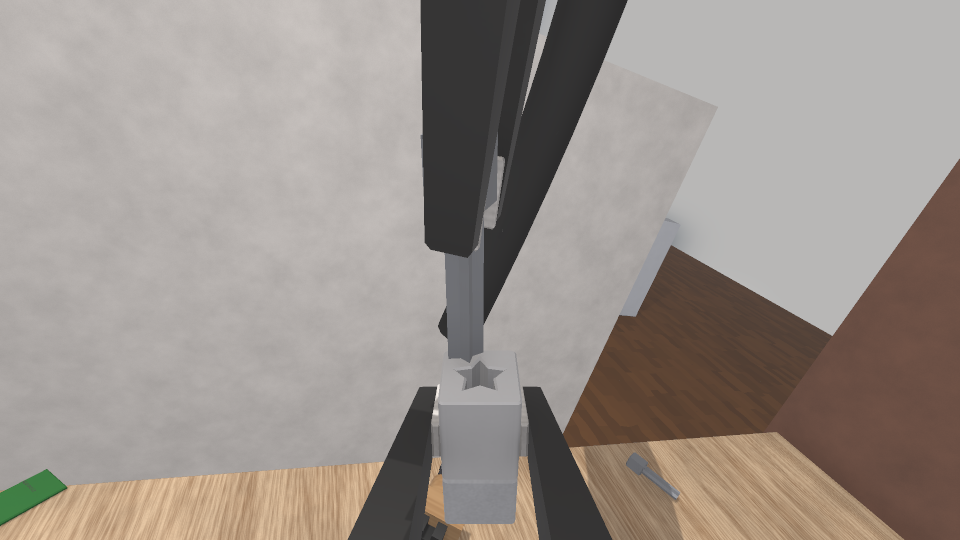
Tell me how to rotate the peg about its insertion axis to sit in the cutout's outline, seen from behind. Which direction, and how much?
Counterclockwise, 18 degrees

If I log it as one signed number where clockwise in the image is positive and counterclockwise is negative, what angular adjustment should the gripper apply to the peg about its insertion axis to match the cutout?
-18°

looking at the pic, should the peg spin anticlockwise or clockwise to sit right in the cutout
anticlockwise

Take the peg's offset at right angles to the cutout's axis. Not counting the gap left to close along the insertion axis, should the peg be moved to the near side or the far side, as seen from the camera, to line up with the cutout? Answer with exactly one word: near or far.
near

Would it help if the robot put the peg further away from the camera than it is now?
No

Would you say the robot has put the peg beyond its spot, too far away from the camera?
Yes

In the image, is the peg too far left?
Yes

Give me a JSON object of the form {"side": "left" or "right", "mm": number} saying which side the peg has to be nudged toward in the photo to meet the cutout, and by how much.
{"side": "right", "mm": 3}

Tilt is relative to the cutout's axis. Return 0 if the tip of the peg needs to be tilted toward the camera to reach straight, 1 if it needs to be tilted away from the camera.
1
